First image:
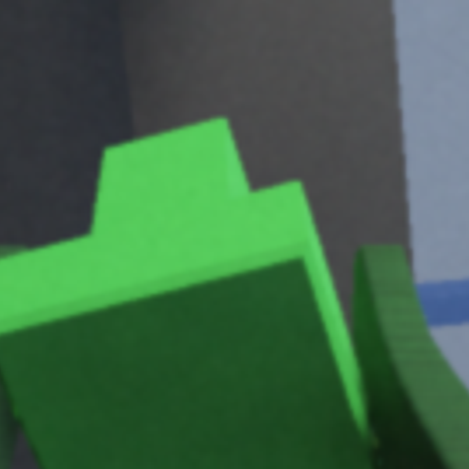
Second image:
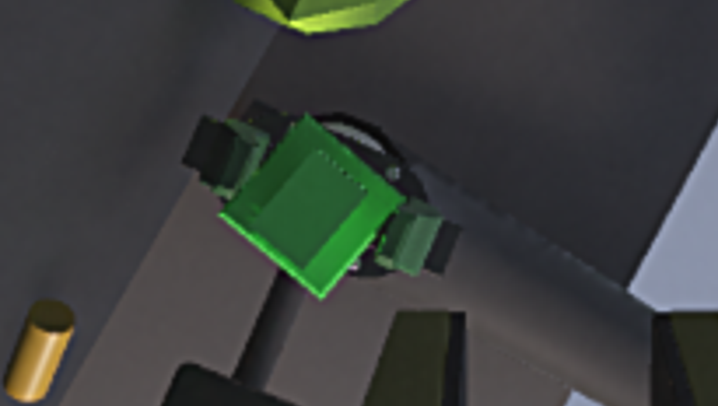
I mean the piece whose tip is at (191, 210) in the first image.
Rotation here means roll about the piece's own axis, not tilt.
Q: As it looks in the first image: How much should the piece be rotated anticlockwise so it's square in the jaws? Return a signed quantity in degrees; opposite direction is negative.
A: -17

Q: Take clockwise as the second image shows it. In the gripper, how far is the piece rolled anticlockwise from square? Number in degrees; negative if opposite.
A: -17

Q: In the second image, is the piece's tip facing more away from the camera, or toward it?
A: toward

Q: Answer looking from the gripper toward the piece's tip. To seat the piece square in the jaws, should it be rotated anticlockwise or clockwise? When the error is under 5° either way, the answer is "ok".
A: clockwise

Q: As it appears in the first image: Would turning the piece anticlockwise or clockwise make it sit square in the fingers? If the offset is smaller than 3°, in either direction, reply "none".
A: clockwise
